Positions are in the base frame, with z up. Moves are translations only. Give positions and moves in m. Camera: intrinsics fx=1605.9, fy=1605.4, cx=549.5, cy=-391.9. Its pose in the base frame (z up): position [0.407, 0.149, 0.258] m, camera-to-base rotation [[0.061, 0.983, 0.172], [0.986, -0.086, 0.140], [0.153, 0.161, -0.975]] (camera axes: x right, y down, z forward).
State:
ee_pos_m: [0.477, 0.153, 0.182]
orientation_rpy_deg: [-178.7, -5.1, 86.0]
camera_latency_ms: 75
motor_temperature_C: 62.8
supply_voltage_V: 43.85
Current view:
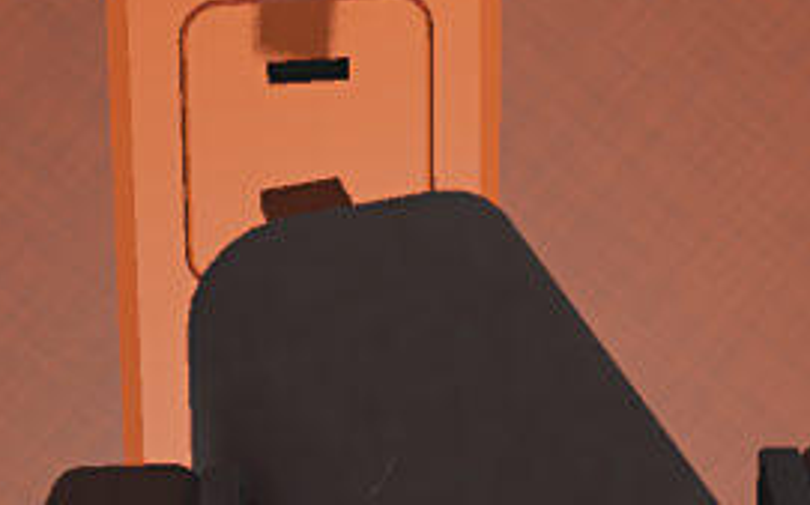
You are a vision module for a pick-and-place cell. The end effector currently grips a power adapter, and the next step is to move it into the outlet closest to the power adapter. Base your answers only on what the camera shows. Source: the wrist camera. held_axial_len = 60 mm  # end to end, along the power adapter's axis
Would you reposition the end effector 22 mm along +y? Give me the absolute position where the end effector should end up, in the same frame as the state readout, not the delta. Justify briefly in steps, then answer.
Now at [0.477, 0.153, 0.182]
Move by [0.000, 0.022, 0.000]
x: 0.477 + 0.000 = 0.477
y: 0.153 + 0.022 = 0.175
z: 0.182 + 0.000 = 0.182
Answer: [0.477, 0.175, 0.182]
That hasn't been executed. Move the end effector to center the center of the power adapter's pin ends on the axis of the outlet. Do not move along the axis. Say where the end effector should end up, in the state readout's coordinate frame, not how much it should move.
[0.472, 0.154, 0.182]
